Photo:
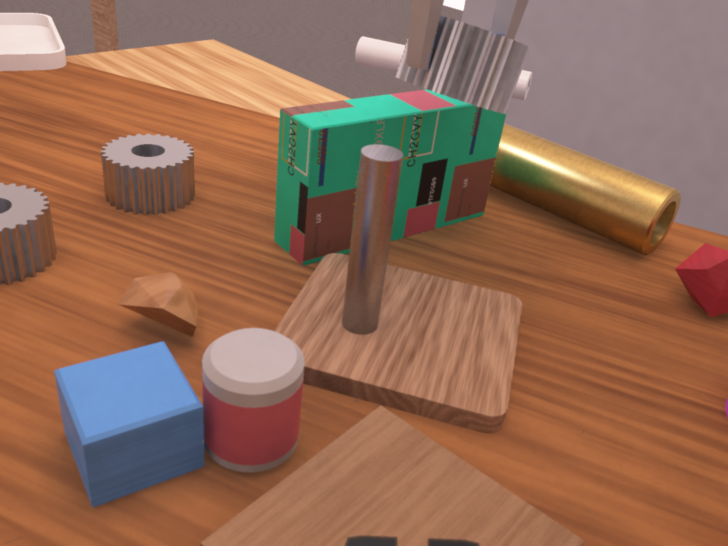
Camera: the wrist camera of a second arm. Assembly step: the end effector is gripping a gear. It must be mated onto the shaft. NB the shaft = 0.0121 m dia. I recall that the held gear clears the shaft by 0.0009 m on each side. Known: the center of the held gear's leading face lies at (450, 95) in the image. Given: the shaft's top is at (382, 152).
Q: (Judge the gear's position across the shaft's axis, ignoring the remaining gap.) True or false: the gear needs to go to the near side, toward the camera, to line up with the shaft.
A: True
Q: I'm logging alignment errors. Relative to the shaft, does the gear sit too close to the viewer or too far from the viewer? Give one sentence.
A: It sits too far from the viewer.
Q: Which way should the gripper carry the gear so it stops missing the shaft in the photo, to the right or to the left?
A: It should carry it to the left.
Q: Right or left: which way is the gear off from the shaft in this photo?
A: It's off to the right.
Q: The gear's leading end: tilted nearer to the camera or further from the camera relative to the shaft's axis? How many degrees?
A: nearer, 14°
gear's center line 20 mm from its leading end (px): (471, 33)
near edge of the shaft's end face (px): (380, 160)
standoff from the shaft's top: 7.5 mm
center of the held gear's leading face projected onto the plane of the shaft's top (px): (446, 117)
